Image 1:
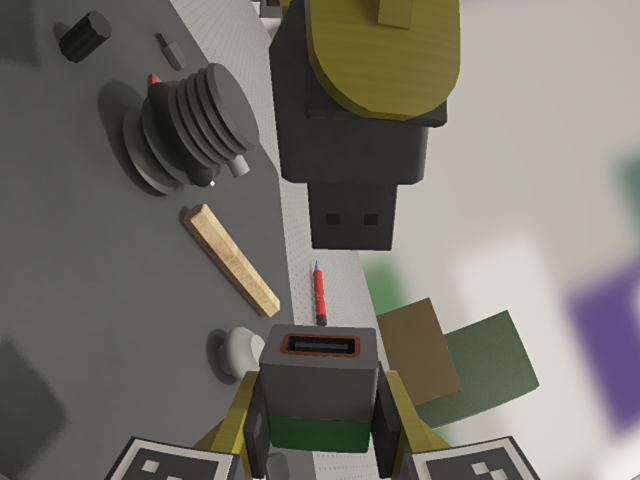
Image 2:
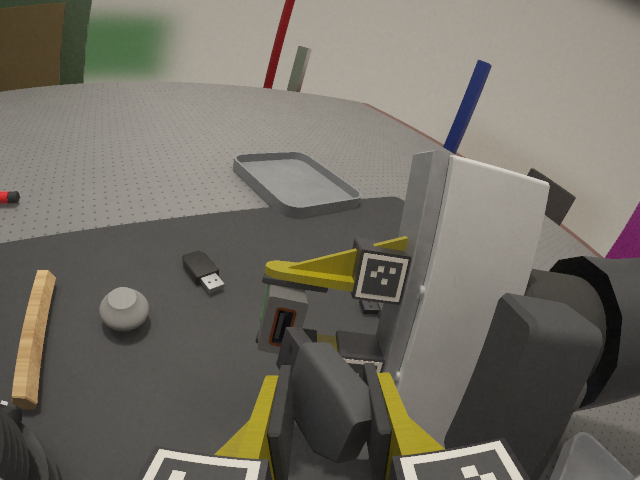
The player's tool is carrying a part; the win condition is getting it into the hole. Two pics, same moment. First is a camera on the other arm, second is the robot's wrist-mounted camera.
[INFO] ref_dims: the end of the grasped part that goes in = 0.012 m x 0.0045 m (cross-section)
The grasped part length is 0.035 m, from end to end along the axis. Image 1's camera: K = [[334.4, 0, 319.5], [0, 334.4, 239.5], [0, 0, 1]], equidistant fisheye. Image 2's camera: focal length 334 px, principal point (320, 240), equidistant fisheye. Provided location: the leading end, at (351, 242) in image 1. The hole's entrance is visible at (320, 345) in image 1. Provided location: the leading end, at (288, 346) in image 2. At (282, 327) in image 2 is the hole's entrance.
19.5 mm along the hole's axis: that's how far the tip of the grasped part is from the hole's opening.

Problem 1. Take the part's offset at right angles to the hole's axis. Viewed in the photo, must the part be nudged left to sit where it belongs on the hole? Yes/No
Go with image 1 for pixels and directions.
Yes

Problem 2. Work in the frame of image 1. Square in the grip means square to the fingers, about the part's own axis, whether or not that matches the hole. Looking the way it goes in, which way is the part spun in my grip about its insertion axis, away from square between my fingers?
Clockwise

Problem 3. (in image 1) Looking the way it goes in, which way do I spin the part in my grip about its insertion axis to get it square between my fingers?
Counterclockwise

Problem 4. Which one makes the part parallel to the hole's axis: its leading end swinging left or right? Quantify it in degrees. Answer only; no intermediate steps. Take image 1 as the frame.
1 degree left

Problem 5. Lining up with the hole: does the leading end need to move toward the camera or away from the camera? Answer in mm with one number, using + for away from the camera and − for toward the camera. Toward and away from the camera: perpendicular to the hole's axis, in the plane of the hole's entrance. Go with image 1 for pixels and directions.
0

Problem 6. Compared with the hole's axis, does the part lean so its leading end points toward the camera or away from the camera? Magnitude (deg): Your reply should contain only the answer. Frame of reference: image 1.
19 degrees away

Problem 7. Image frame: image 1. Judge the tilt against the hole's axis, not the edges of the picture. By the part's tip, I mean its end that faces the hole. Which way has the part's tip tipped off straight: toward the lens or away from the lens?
Away from the lens, by 19°.
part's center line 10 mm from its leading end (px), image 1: (352, 184)
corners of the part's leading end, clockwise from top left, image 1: (314, 232), (389, 234), (391, 252), (311, 250)
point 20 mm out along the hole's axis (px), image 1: (319, 238)
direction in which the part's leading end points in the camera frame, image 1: [0.05, 0.80, 0.60]
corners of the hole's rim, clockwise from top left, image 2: (279, 309), (293, 312), (285, 345), (271, 342)
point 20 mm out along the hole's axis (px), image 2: (283, 362)
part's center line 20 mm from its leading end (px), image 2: (321, 394)
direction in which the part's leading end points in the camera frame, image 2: [-0.43, -0.29, 0.86]
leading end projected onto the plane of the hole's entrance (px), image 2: (286, 314)
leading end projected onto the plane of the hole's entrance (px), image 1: (348, 346)

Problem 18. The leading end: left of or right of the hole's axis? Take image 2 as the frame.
right

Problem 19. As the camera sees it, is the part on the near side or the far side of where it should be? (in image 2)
the near side

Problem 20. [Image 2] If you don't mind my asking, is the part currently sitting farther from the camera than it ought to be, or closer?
closer
